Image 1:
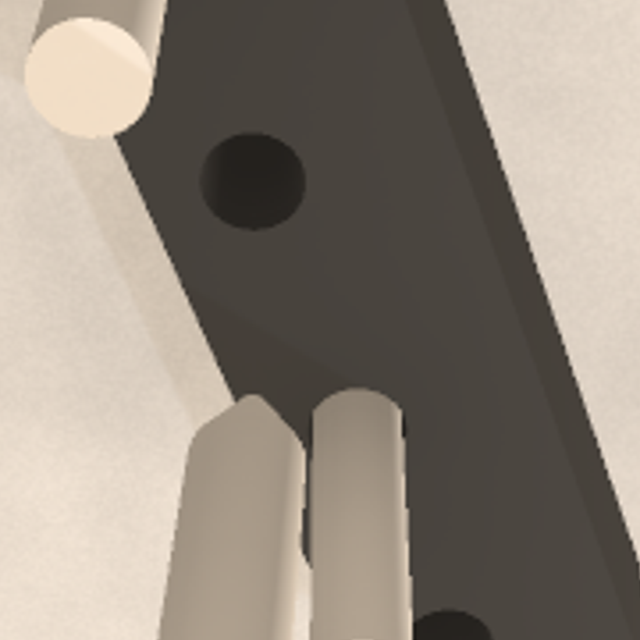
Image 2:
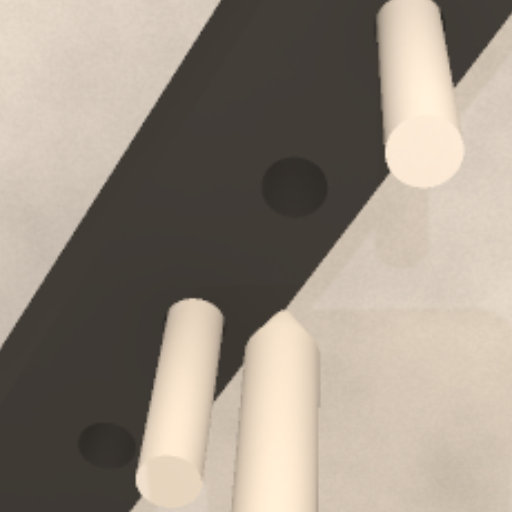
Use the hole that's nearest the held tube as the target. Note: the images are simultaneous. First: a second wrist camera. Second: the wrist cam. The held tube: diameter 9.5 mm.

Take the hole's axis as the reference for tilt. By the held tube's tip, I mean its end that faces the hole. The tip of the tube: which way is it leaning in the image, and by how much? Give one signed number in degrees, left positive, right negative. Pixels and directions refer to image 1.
-2°

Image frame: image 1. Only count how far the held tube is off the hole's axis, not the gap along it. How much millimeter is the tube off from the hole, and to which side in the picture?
1.2 mm to the right
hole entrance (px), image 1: [252, 182]
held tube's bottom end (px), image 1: [253, 407]
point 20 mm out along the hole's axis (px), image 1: [246, 280]
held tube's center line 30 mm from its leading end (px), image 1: [227, 623]
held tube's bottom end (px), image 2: [283, 318]
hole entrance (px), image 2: [294, 187]
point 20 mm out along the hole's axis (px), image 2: [290, 249]
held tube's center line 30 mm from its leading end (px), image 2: [276, 464]
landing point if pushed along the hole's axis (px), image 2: [292, 180]
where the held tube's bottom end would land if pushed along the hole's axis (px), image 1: [265, 186]

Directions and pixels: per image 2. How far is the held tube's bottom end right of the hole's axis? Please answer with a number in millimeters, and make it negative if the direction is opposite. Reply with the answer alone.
-0.4
